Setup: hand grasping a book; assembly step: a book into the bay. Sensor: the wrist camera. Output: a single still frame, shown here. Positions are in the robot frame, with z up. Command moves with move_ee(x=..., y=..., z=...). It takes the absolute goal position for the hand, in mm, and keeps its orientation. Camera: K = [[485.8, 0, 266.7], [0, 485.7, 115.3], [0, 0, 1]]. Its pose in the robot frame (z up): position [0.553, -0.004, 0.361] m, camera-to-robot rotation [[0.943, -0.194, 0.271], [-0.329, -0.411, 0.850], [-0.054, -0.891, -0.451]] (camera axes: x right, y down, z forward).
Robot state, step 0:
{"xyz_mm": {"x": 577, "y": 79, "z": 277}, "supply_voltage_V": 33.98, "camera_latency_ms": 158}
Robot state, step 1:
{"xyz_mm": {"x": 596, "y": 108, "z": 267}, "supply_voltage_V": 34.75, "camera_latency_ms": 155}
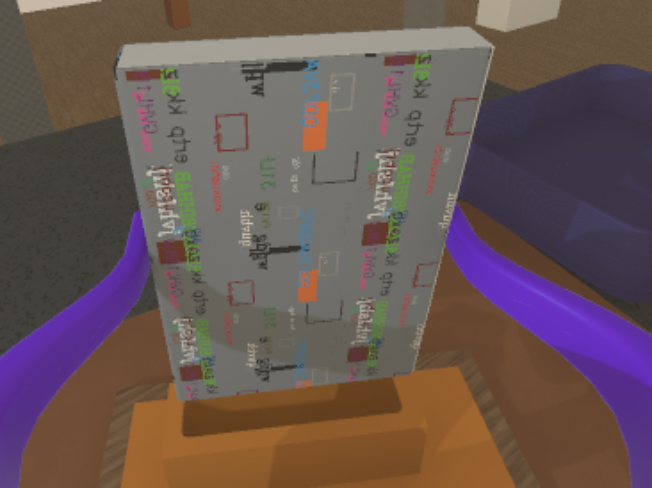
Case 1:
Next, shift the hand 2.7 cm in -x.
move_ee(x=569, y=108, z=267)
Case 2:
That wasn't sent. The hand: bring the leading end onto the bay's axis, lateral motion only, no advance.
move_ee(x=596, y=113, z=267)
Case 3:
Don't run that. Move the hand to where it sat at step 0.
move_ee(x=577, y=79, z=277)
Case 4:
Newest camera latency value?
155 ms
